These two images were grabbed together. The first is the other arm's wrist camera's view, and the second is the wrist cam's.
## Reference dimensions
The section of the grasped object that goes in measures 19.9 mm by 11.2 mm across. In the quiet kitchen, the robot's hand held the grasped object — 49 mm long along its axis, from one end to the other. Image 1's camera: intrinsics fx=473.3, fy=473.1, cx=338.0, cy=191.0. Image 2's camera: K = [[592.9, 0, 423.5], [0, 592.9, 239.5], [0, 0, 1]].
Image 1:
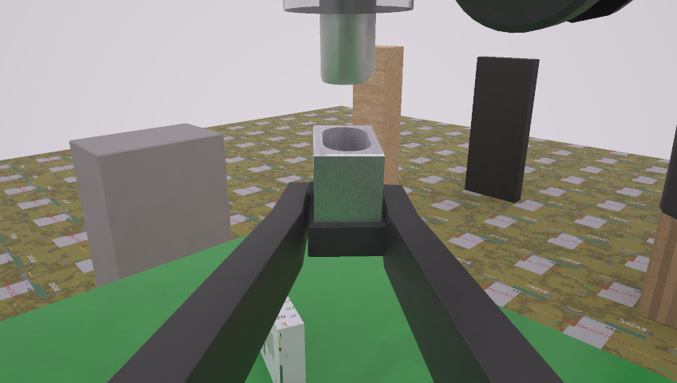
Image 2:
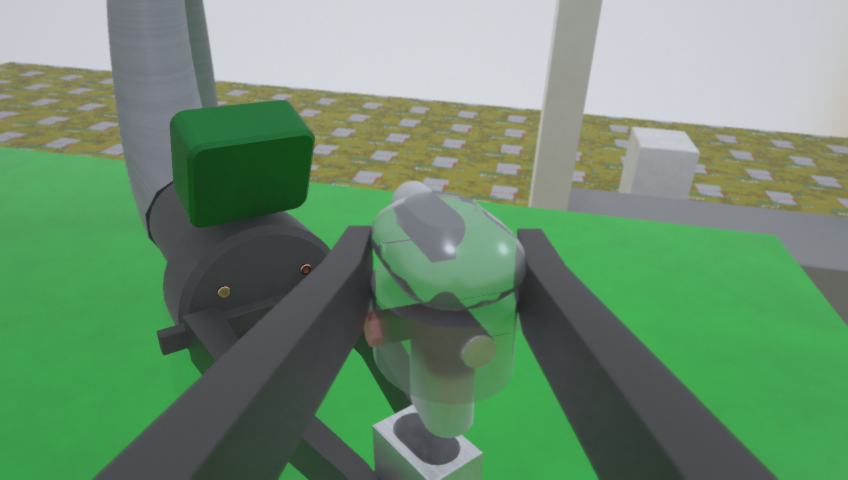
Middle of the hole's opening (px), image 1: (345, 138)
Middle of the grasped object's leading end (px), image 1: (348, 77)
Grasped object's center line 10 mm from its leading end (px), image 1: (348, 34)
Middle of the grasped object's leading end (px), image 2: (440, 410)
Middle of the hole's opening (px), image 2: (426, 437)
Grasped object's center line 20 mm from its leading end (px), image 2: (442, 335)
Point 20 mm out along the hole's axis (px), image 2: (425, 371)
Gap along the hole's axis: 14 mm
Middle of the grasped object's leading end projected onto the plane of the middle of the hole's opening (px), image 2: (440, 454)
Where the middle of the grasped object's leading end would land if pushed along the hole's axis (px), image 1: (347, 130)

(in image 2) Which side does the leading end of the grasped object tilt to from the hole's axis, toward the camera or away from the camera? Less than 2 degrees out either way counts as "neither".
neither

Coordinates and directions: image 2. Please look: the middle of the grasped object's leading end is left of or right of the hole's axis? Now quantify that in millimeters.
4 mm right

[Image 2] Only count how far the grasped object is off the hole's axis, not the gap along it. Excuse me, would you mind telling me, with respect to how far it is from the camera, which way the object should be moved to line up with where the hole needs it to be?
Farther from the camera

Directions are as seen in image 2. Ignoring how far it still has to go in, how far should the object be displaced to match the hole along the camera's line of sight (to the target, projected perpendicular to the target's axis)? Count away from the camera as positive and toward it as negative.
+6 mm

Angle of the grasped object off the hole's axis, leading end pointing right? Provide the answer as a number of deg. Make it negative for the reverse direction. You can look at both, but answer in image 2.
-1

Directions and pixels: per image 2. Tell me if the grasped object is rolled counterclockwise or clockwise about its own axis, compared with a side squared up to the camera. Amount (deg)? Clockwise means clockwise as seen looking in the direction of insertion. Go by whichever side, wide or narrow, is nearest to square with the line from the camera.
23 degrees counterclockwise

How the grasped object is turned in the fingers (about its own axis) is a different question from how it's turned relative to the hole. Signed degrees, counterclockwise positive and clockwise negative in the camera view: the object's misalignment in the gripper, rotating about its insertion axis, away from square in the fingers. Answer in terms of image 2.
23°

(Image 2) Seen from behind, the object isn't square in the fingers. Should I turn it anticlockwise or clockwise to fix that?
clockwise

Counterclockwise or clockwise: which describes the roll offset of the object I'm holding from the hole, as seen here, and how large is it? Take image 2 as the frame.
Clockwise, 18°.

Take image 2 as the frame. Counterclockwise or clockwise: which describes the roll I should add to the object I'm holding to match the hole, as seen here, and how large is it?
Counterclockwise, 18°.

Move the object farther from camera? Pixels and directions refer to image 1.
No

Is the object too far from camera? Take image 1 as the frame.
Yes

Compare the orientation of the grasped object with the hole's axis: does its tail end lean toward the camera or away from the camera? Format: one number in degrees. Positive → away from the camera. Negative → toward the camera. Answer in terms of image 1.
-1
